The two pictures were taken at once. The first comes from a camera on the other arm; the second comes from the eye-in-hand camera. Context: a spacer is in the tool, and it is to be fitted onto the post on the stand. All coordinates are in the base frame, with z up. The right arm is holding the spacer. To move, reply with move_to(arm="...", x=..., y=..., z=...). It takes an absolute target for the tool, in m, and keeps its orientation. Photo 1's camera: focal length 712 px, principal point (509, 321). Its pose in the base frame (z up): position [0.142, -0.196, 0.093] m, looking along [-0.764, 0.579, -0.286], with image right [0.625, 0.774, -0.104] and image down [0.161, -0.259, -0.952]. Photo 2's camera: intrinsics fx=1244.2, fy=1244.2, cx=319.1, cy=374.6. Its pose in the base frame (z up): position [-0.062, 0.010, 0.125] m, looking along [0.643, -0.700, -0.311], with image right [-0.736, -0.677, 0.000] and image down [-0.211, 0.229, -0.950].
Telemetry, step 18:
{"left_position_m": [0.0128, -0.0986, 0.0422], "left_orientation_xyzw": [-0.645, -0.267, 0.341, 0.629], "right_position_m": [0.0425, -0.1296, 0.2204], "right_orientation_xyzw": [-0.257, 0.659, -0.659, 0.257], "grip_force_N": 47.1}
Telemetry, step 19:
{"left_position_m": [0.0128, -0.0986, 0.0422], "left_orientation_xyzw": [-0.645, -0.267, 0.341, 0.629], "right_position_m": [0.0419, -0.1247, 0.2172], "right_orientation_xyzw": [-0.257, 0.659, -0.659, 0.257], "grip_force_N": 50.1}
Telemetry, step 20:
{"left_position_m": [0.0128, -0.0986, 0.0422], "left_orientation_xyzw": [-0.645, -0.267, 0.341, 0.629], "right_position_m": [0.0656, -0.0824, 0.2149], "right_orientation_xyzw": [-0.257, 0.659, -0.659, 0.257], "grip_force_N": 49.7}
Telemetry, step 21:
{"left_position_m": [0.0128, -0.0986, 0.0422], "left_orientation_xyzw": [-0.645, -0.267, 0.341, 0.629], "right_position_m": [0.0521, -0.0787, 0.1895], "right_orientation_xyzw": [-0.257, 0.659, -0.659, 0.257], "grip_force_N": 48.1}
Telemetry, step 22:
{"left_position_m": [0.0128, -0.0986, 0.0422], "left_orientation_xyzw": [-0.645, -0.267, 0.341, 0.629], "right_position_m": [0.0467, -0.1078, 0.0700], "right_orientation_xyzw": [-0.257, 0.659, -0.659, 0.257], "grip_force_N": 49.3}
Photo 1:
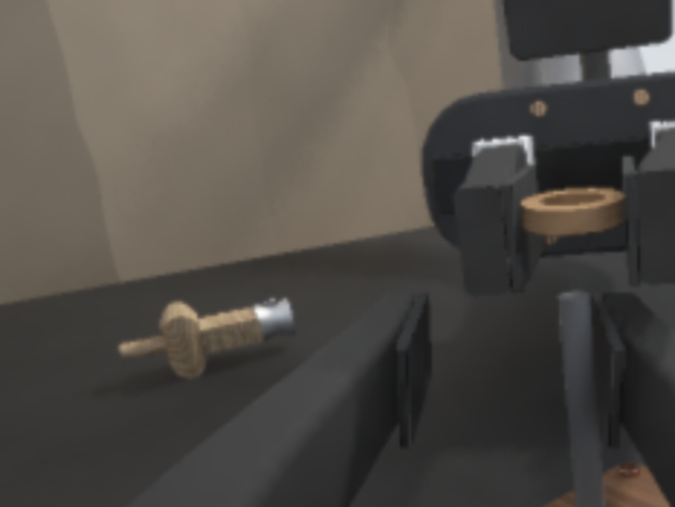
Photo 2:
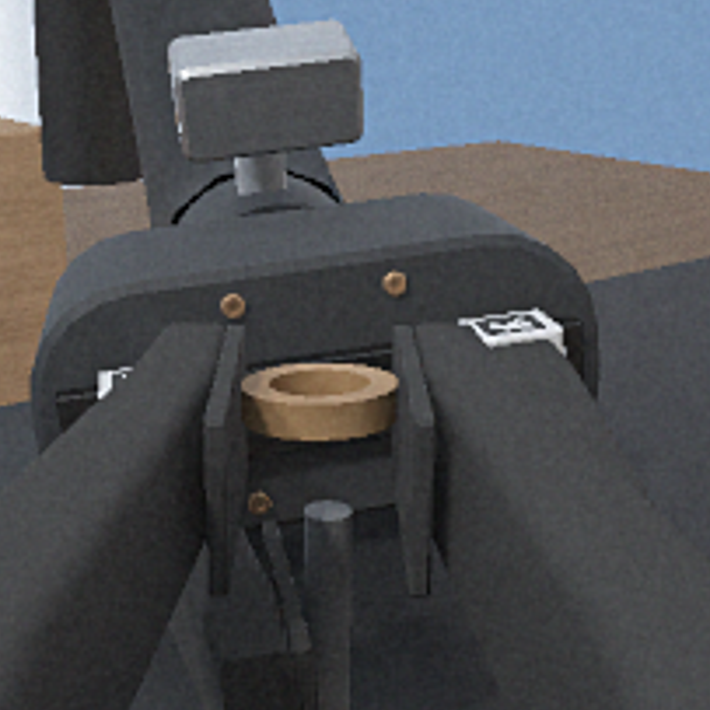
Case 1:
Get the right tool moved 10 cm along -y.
move_to(arm="right", x=0.0467, y=-0.2078, z=0.0700)
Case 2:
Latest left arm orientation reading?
[-0.645, -0.267, 0.341, 0.629]
